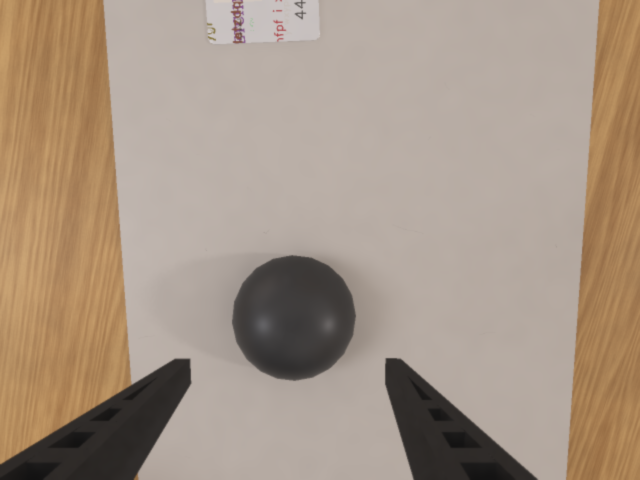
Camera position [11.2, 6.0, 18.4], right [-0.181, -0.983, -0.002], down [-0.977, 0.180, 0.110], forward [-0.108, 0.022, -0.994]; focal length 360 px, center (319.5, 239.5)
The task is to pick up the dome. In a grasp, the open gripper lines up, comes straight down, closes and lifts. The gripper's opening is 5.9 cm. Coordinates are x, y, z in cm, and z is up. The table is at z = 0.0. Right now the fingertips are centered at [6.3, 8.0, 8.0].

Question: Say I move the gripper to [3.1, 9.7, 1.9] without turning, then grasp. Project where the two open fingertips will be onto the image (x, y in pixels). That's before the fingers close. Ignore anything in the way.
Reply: [216, 381] and [338, 381]

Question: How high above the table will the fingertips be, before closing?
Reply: 1.9 cm

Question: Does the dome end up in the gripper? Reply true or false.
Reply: false
